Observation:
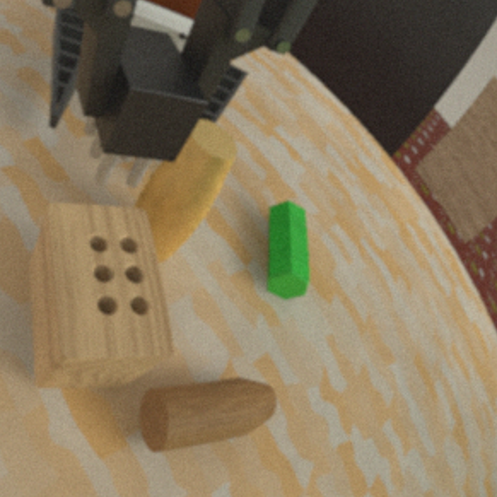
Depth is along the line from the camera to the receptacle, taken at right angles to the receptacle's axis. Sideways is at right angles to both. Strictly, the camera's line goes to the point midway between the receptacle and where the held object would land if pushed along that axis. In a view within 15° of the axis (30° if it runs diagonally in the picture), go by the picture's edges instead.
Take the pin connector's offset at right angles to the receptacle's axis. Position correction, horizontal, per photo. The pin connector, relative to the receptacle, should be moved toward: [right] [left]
Right

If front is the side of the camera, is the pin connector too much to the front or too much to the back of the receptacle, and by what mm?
Too much to the back, 33 mm.

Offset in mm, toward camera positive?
-33 mm

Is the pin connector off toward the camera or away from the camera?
away from the camera
